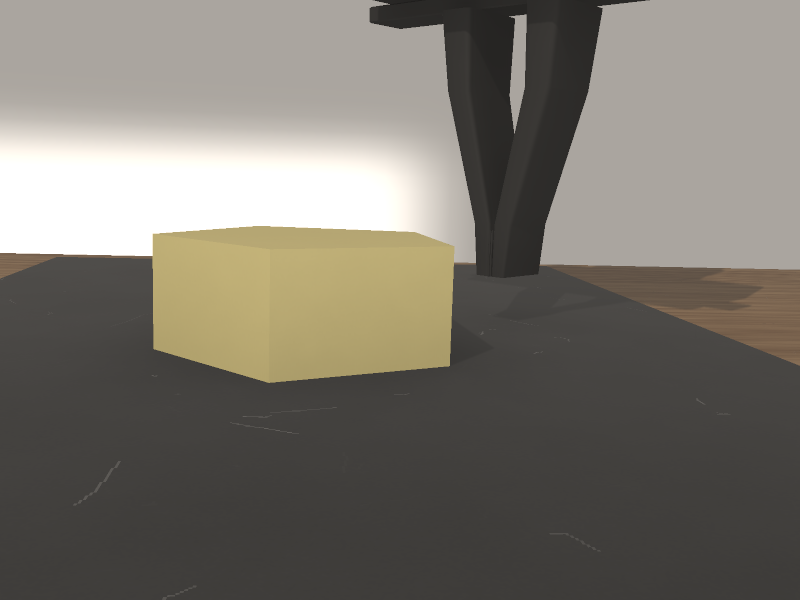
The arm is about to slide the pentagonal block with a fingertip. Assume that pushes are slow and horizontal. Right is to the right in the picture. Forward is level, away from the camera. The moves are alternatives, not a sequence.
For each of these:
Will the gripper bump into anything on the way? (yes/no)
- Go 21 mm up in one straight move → no
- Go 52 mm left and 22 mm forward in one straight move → no
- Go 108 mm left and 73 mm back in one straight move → yes
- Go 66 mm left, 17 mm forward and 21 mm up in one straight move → no
